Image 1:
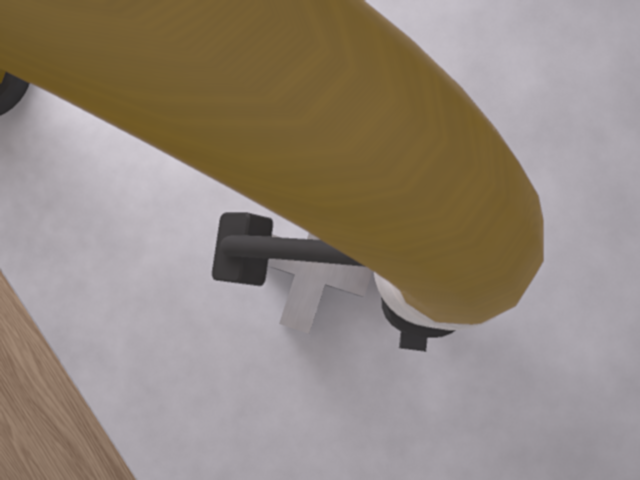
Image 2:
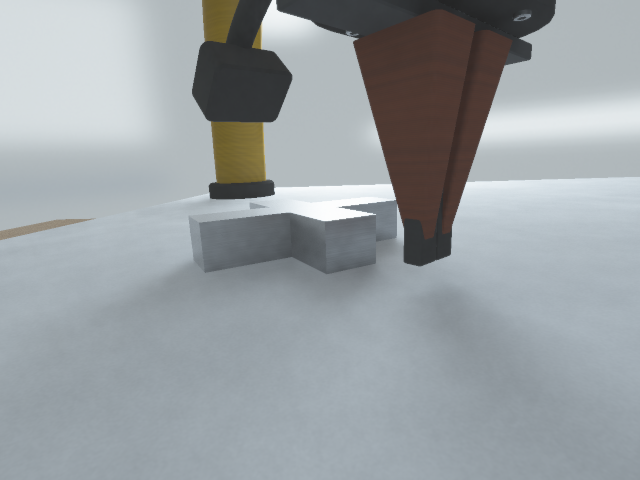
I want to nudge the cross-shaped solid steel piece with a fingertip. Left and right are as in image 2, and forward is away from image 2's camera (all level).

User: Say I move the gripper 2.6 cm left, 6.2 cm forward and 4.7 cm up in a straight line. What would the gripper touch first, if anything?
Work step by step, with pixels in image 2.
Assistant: Path of the gripper's tip: (427, 259) to (342, 138)
Height above the table: 0.8 cm to 5.5 cm
Nothing is in the way.
Answer: Nothing
